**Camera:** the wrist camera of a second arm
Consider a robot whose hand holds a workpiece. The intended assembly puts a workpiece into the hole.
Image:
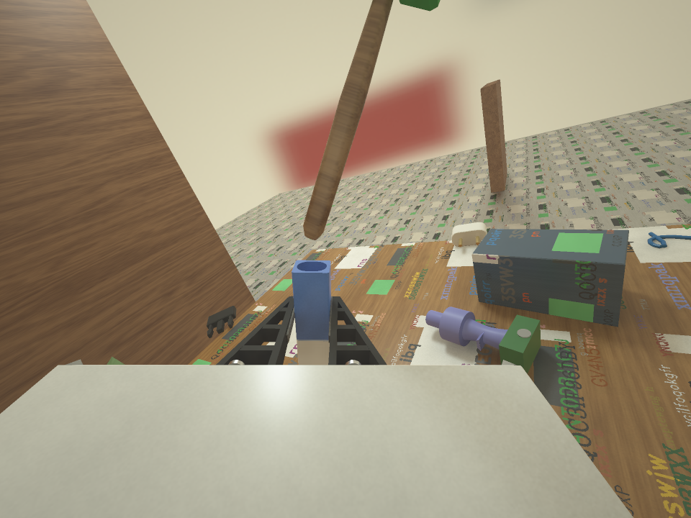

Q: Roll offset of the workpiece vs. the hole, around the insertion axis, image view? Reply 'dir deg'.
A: cw 21

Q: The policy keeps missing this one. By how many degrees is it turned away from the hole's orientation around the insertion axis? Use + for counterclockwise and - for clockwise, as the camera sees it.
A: -21°

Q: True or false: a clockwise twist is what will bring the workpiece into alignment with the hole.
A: False

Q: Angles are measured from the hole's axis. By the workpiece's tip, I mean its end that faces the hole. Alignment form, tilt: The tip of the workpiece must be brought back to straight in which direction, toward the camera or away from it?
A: The tip must be brought back 3° toward the camera.

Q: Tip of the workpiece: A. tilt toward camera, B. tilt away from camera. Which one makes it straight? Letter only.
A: A

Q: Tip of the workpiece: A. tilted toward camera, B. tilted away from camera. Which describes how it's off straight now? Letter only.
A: B

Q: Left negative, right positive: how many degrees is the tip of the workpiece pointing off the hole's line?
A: -18°
